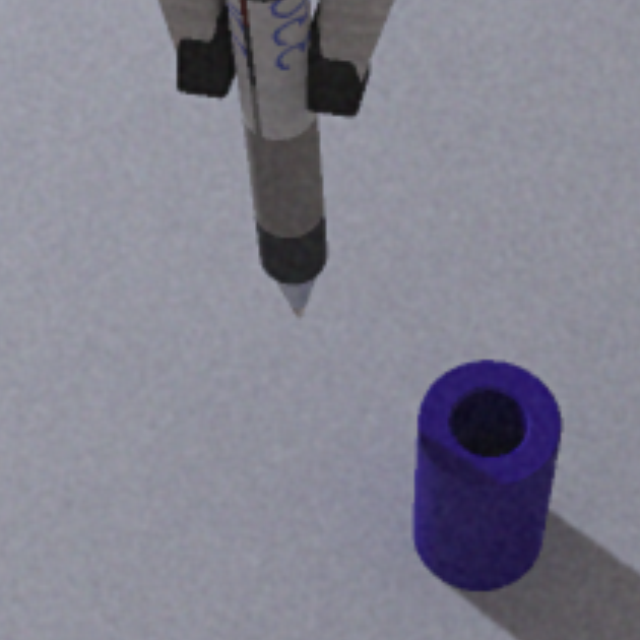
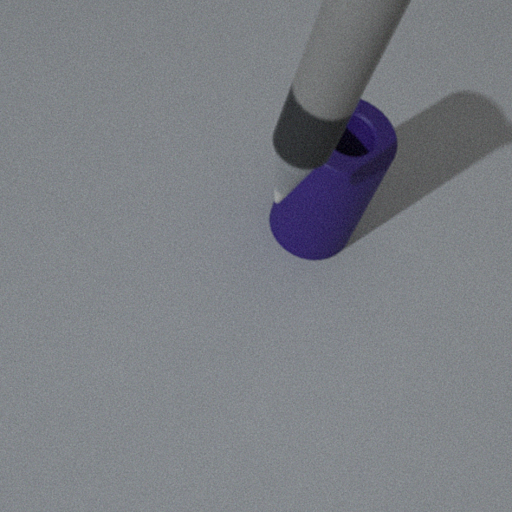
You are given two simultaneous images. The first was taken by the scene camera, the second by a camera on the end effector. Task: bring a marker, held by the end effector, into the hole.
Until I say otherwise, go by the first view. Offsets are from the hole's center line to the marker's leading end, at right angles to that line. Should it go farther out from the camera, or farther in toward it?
Farther in toward the camera, 15.9 mm.
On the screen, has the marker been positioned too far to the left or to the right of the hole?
It has been positioned too far to the left.
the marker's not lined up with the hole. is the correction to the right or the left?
to the right
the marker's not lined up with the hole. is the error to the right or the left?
to the left
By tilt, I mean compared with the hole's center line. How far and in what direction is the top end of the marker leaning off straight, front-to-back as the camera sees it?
2° toward the camera
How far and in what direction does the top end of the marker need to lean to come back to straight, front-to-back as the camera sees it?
2° away from the camera
